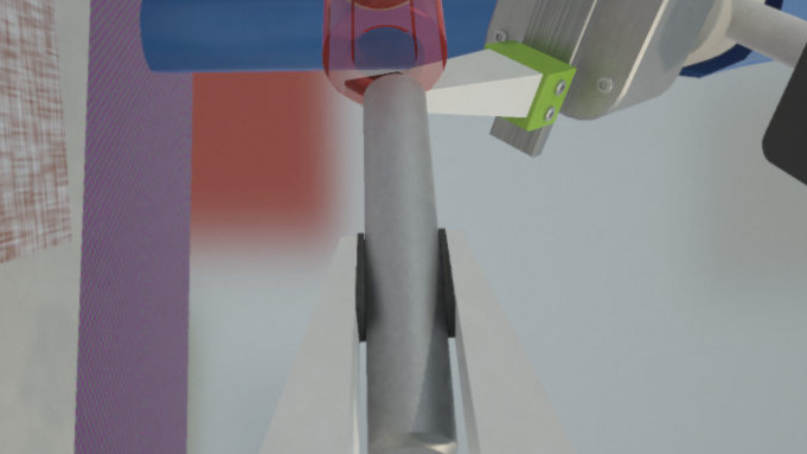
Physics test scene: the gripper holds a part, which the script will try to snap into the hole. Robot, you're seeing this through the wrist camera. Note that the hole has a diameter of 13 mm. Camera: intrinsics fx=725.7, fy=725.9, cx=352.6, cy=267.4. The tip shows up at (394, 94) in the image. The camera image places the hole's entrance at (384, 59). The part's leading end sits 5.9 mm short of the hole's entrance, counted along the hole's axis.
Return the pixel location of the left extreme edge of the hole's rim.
(351, 61)

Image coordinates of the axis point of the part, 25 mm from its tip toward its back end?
(399, 189)

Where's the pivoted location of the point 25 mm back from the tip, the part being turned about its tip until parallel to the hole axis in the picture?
(399, 189)

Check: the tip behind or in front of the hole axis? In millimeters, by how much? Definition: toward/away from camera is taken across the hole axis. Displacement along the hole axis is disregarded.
3.9 mm behind

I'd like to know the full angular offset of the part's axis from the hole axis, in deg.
0
